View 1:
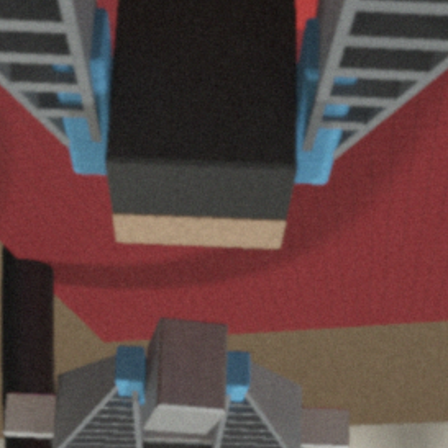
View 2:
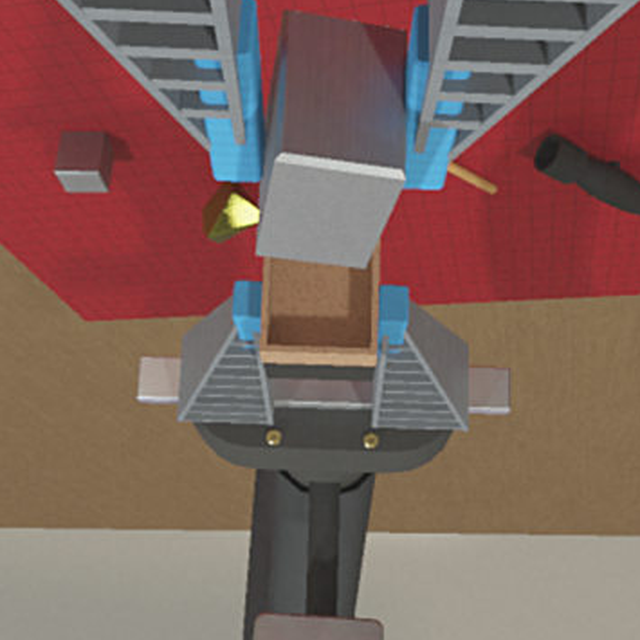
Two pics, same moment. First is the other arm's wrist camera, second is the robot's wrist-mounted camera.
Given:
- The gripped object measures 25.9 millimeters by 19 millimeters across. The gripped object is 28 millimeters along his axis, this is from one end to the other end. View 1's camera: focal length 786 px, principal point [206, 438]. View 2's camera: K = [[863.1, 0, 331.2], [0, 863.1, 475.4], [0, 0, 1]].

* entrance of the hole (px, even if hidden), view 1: [201, 160]
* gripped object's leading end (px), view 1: [193, 364]
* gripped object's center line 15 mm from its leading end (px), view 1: [183, 379]
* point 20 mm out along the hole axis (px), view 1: [199, 218]
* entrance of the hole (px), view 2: [320, 284]
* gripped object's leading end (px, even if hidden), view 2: [313, 198]
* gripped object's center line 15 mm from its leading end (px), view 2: [328, 145]
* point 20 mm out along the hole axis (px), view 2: [319, 250]
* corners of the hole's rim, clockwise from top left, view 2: [272, 222], [374, 225], [370, 348], [266, 345]
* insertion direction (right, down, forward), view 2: [0.00, 0.18, 0.98]
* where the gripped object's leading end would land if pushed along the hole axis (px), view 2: [319, 334]
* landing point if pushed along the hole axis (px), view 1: [198, 221]
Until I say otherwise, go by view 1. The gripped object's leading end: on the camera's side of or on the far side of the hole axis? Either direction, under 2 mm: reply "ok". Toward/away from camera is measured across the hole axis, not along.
camera's side
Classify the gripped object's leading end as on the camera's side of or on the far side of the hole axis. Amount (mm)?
13.4 mm to the camera's side
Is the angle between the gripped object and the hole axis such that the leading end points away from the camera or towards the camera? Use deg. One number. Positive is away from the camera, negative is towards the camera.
-5
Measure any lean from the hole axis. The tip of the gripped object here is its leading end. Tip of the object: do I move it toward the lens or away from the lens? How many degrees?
Away from the lens, 5°
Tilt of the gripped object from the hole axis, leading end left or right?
right
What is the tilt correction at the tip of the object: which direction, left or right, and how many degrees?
Left, 11°
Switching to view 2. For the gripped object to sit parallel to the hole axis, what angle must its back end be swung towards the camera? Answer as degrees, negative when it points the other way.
4
